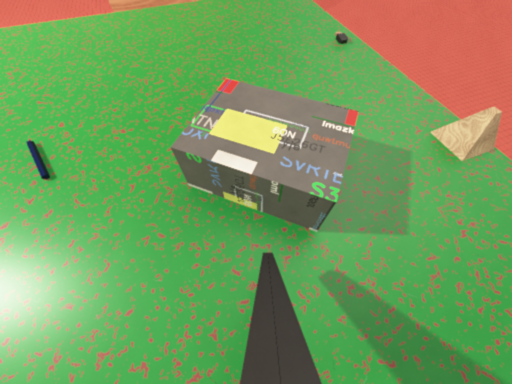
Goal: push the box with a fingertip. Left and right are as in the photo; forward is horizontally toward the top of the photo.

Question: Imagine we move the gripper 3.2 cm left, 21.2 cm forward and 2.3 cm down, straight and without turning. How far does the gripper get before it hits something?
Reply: About 6.3 cm

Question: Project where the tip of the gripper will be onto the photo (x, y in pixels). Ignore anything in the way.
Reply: [239, 109]

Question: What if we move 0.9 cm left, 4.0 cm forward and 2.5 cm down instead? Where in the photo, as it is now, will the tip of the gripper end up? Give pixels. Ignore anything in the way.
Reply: [255, 224]

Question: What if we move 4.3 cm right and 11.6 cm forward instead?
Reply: [303, 150]
